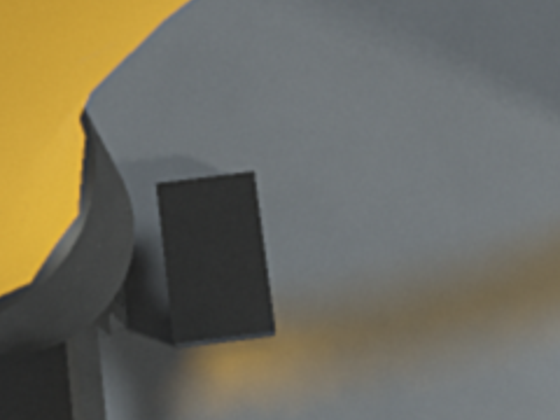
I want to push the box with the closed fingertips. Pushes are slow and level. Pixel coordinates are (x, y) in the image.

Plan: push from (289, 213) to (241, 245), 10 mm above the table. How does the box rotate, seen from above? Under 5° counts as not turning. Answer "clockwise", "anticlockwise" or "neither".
neither
